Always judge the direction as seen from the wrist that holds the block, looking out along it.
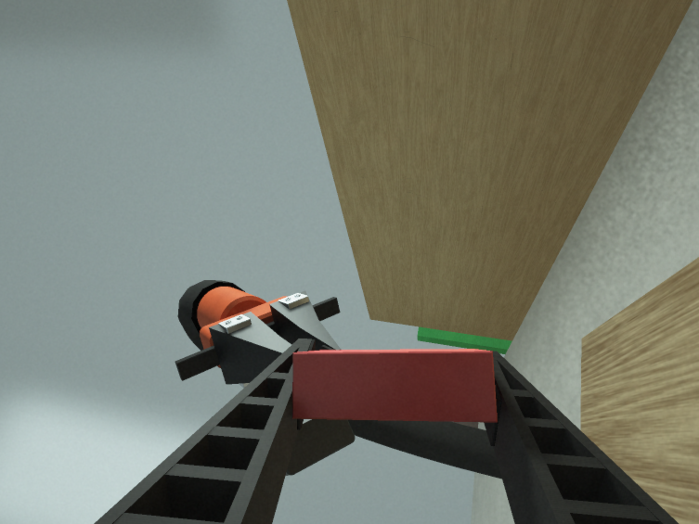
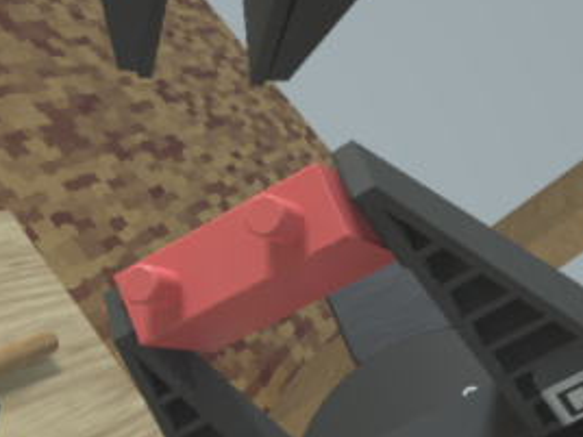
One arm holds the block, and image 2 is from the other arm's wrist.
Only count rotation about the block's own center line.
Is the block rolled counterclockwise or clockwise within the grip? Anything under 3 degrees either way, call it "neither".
Counterclockwise

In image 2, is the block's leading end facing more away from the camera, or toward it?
Toward
